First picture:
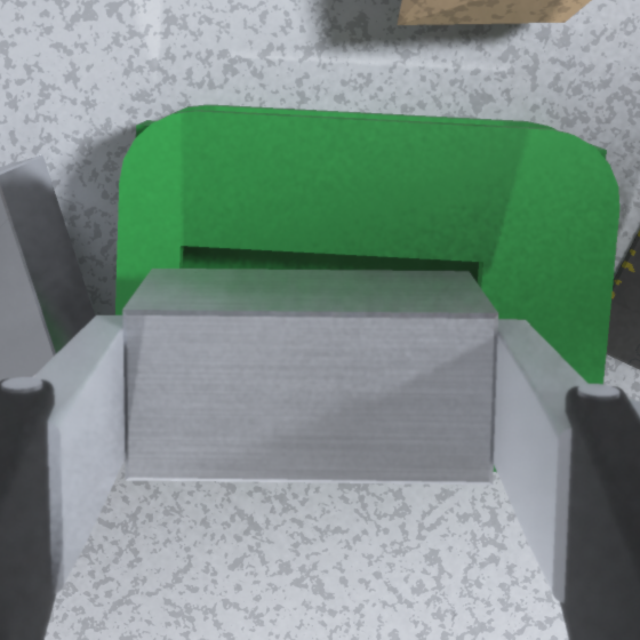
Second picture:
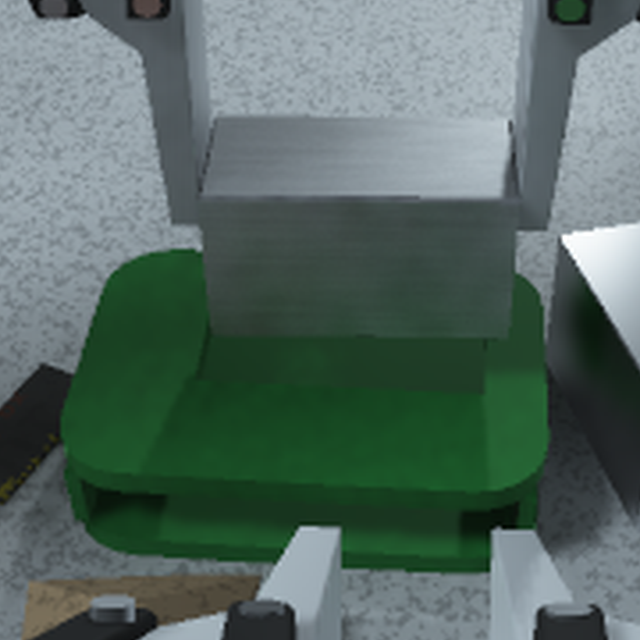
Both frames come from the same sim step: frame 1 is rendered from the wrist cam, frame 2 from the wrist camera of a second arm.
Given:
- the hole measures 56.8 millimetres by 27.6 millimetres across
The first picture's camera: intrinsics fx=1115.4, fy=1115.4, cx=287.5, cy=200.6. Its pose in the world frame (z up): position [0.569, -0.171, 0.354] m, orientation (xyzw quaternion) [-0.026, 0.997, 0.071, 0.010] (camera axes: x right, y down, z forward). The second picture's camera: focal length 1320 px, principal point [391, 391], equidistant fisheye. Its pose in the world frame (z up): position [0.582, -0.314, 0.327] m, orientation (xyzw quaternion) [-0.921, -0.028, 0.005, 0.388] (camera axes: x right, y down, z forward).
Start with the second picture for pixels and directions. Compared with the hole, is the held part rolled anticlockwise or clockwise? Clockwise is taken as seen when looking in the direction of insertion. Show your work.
Across its leading end, its midline runs from [222, 292] to [500, 295]
Matched to the hole, that would run from [223, 288] to [500, 299]
So it's rolled about 3° anticlockwise
Answer: anticlockwise
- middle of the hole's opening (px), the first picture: [327, 325]
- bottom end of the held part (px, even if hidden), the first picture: [309, 342]
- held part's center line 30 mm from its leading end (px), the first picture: [309, 393]
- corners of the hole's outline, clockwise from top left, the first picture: [180, 245], [483, 262], [472, 404], [174, 387]
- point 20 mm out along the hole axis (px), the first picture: [328, 354]
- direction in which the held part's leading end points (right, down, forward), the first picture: [0.02, -0.14, 0.99]
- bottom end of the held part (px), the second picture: [361, 293]
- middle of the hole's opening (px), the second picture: [344, 339]
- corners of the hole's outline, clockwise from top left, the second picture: [215, 289], [486, 301], [486, 394], [194, 380]
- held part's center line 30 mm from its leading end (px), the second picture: [360, 166]
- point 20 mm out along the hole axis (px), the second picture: [343, 261]
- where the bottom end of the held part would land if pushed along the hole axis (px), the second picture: [361, 339]
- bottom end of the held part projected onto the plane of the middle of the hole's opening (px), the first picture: [309, 325]
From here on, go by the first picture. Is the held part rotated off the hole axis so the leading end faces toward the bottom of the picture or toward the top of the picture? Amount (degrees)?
0°
